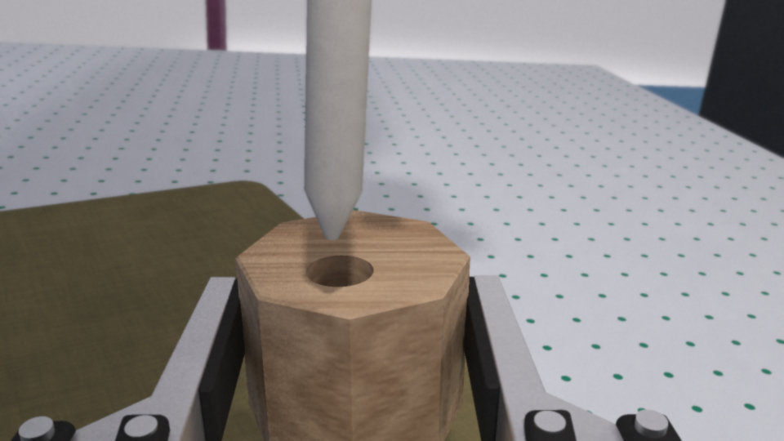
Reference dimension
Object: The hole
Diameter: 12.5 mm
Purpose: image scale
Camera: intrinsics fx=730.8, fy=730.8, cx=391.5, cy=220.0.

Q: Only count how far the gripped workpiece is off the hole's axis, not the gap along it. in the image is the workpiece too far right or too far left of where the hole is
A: too far left
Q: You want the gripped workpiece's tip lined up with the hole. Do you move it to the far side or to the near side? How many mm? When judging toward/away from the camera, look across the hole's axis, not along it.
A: 18.0 mm to the far side
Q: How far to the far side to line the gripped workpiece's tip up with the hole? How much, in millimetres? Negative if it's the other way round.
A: 18.0
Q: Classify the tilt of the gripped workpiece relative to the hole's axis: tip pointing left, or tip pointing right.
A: Left
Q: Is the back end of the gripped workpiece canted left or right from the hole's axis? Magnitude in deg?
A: 3 degrees right
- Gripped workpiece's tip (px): (331, 236)
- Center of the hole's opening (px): (339, 270)
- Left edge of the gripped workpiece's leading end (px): (324, 236)
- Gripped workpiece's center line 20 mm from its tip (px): (335, 109)
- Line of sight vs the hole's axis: 62 degrees
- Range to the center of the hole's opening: 13.5 cm
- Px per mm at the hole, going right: 5.5
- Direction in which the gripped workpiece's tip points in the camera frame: [-0.06, 0.91, 0.41]
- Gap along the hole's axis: 15.3 mm
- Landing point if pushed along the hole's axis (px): (334, 322)
